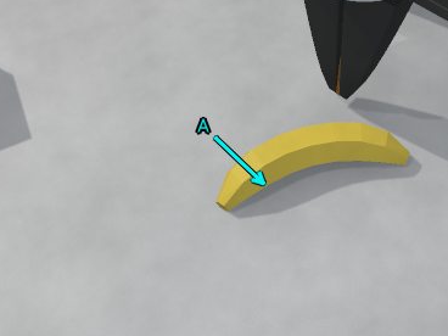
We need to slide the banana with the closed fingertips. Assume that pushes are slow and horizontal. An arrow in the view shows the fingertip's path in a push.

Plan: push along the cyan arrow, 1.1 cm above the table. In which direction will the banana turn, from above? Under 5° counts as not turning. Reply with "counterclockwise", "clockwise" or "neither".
counterclockwise
